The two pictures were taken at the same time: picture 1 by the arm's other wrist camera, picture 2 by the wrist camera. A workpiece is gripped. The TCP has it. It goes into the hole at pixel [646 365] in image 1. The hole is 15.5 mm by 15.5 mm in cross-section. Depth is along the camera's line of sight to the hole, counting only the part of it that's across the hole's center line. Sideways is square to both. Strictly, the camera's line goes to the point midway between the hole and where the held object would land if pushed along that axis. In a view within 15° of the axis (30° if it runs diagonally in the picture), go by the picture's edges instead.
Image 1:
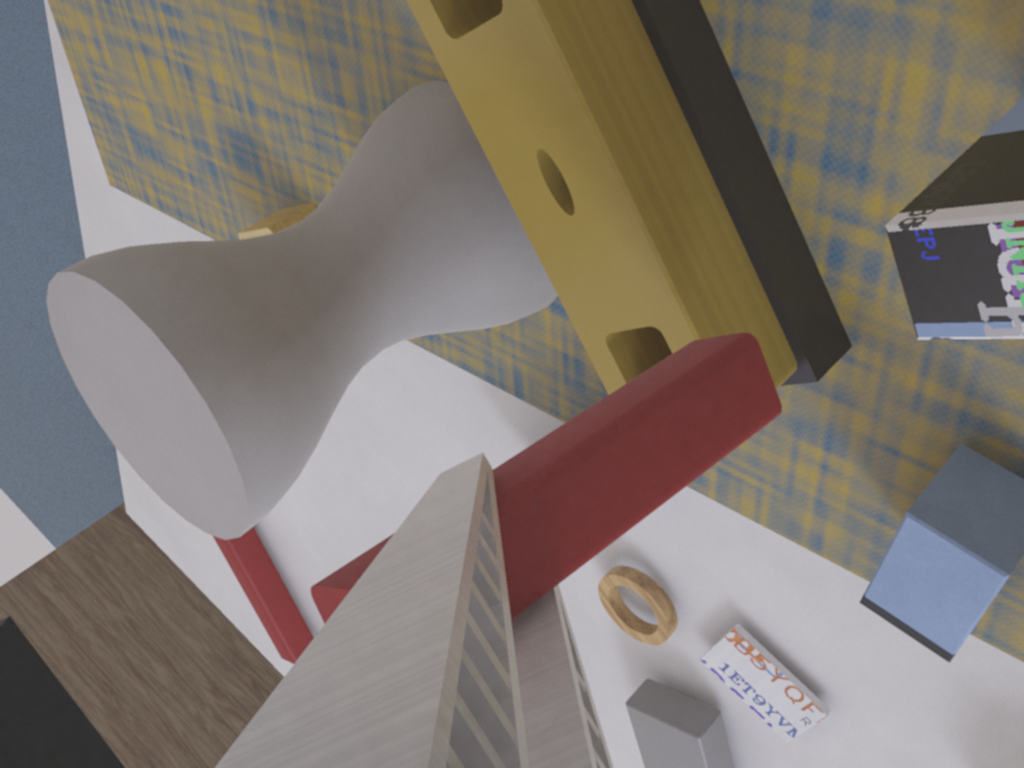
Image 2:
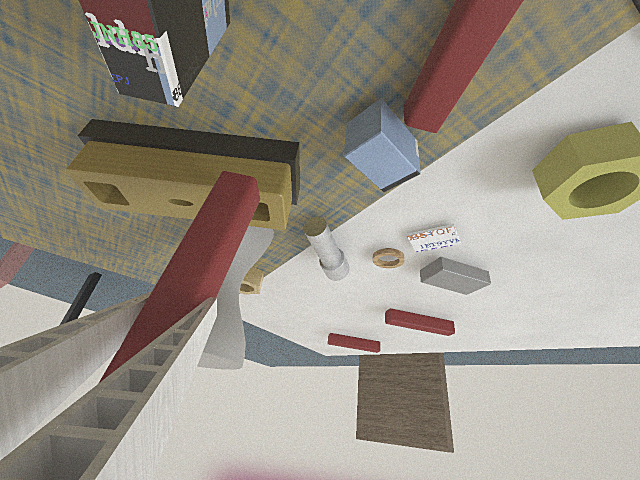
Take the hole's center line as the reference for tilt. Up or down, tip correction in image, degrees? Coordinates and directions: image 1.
Up 6°

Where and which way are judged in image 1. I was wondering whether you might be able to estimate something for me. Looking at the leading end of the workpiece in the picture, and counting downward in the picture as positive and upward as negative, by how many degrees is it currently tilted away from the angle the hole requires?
+6°

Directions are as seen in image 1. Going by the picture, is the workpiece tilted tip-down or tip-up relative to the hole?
tip-down

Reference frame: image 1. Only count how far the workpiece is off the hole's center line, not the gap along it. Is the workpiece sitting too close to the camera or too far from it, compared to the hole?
Too close

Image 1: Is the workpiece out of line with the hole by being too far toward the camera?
Yes

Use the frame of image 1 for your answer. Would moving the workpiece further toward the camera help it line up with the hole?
No
